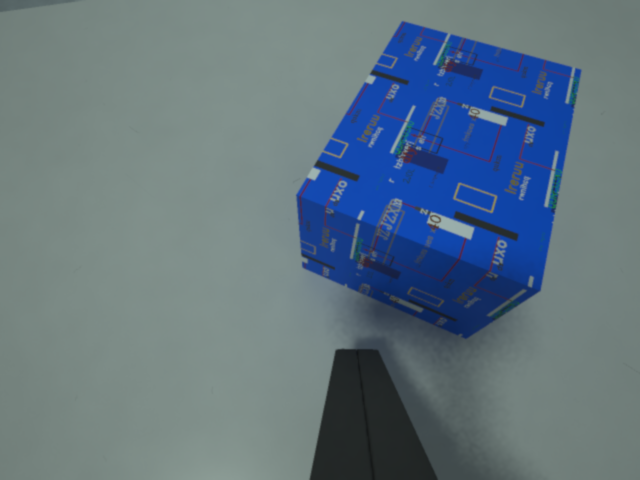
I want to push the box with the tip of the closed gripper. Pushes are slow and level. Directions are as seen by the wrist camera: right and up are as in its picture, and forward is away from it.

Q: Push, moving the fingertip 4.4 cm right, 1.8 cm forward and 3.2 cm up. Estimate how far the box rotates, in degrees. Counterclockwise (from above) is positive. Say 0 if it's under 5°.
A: 16

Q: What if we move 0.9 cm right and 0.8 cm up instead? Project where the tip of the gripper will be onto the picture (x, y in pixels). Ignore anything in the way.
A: (382, 334)

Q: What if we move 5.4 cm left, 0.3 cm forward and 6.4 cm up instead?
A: (197, 167)

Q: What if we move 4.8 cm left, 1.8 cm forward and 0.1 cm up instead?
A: (224, 339)

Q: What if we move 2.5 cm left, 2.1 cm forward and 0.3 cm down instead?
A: (285, 346)
